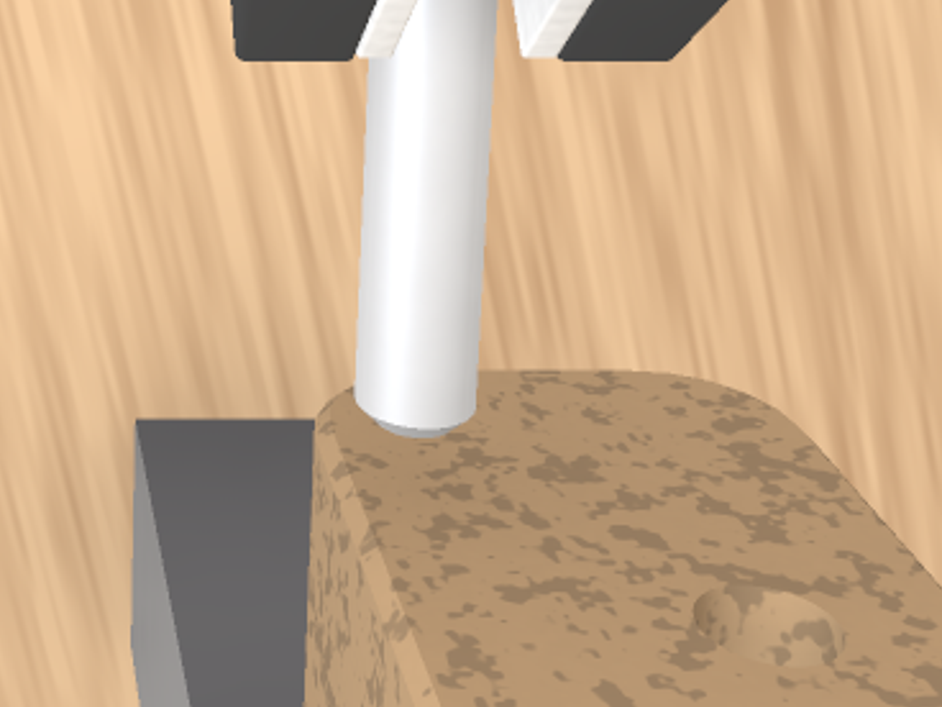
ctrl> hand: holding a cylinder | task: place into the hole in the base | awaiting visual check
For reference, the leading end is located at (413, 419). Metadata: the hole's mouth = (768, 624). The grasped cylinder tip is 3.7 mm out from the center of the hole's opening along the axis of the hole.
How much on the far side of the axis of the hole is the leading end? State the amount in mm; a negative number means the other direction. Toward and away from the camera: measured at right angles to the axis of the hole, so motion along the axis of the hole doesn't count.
10
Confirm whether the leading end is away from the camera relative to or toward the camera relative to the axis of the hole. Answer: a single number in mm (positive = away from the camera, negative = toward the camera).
10
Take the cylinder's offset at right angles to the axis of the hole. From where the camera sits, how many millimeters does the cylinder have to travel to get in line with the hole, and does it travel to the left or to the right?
20 mm, to the right
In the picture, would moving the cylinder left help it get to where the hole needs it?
No
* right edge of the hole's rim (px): (846, 638)
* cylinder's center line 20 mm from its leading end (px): (429, 101)
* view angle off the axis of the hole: 60 deg
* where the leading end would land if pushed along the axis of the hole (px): (411, 476)
